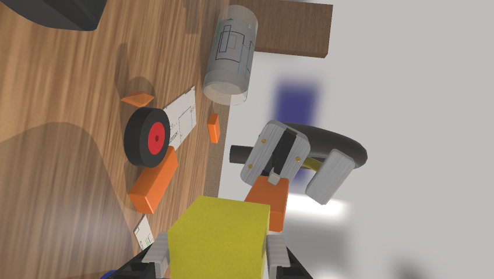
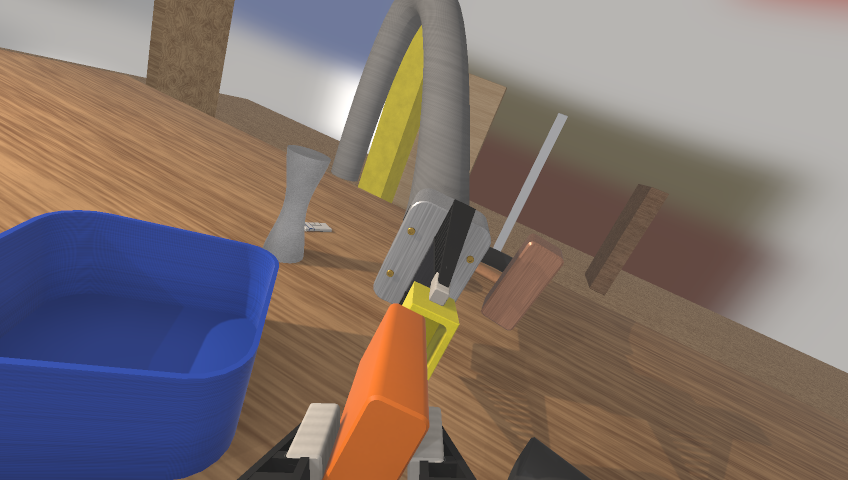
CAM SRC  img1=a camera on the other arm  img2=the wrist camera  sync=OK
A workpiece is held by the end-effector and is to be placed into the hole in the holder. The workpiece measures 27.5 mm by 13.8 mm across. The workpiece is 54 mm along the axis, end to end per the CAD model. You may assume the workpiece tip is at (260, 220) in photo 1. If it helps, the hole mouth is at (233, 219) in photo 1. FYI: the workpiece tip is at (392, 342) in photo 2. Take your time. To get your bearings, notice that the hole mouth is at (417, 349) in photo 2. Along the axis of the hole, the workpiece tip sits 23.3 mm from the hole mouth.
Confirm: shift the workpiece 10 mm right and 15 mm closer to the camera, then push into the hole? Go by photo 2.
Not yet. That move goes the wrong way. Tilt the workpiece's back end 3° farther from the camera, pivoting on its tip. Shift the workpiece 10 mm right and 15 mm farther from the camera. Then slide it straight in.

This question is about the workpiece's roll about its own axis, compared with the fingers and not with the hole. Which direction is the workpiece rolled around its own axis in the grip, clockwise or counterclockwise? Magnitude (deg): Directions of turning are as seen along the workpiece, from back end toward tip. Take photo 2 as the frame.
clockwise, 26°
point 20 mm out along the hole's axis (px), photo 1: (242, 199)
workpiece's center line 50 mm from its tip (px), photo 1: (272, 185)
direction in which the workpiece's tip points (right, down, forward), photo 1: [-0.26, 0.21, -0.94]
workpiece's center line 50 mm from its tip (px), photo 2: (373, 448)
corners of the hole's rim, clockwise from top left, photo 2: (415, 312), (449, 328), (419, 384), (385, 369)
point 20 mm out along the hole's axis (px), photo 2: (416, 376)
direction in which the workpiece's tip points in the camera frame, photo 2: [-0.01, -0.16, 0.99]
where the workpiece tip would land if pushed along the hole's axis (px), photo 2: (397, 314)
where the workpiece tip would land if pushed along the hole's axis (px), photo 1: (253, 247)

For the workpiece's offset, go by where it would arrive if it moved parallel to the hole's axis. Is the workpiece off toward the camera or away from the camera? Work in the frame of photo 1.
away from the camera

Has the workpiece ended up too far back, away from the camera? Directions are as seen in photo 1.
Yes

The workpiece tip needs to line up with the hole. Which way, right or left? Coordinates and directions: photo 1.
left
